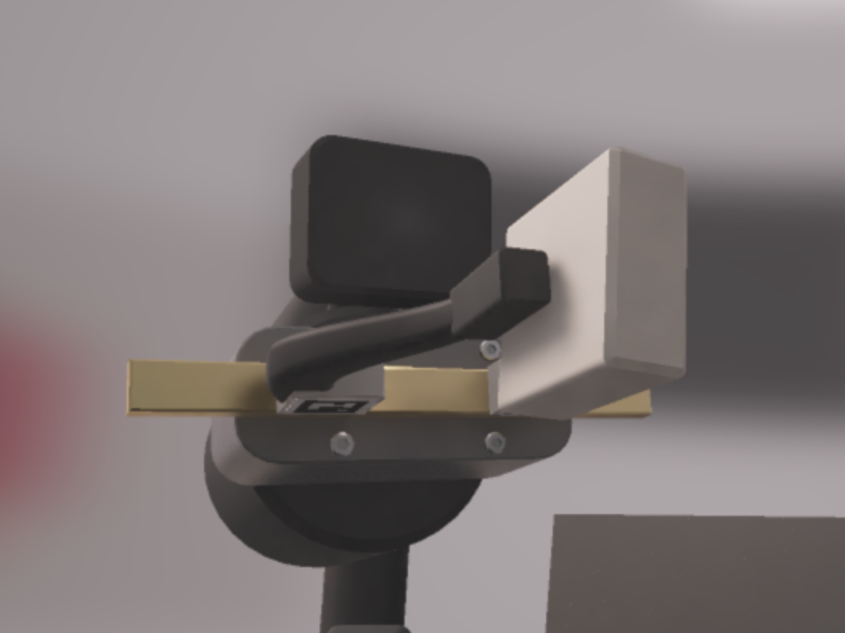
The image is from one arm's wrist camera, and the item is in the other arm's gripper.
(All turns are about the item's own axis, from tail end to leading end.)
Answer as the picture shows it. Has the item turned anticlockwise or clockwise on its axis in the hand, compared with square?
Clockwise
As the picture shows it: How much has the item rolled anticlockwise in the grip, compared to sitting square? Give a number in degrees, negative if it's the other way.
-6
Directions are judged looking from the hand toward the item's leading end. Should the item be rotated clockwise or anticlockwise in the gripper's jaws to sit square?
Clockwise
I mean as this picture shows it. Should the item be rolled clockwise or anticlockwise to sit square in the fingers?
Anticlockwise
